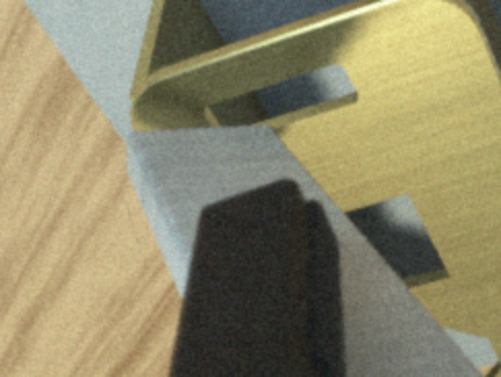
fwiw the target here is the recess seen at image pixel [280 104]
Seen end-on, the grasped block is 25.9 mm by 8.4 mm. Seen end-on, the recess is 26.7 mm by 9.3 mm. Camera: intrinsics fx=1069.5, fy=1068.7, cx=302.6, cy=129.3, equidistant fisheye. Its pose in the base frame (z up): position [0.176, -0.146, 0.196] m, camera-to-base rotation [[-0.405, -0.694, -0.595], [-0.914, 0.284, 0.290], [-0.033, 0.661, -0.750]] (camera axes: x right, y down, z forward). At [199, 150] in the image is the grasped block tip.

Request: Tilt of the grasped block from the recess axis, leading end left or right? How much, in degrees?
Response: Left, 16°
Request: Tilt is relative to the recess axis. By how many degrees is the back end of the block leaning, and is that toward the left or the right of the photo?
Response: 16°, toward the right.
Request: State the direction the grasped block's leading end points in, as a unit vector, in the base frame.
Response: [-0.19, 0.44, -0.88]
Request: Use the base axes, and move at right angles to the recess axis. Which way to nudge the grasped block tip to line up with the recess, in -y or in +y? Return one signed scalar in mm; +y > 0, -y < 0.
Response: -15.5
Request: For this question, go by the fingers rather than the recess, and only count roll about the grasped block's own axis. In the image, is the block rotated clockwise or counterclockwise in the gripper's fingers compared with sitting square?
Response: clockwise
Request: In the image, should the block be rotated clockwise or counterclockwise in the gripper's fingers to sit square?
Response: counterclockwise
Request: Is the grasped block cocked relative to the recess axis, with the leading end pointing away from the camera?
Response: Yes
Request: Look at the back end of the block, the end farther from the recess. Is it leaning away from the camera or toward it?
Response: Toward it
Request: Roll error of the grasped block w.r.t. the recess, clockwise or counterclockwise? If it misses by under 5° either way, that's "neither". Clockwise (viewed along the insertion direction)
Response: Clockwise
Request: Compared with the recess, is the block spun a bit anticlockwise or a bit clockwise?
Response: clockwise
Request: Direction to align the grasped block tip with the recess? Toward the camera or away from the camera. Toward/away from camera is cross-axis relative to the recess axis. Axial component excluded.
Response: Toward
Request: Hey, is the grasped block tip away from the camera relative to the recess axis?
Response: Yes
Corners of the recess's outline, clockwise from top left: [200, 108], [340, 62], [361, 101], [223, 144]
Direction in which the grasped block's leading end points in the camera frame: [-0.30, -0.32, 0.90]
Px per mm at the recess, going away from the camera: 4.4
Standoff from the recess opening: 5.1 mm
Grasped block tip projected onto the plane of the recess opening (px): [202, 131]
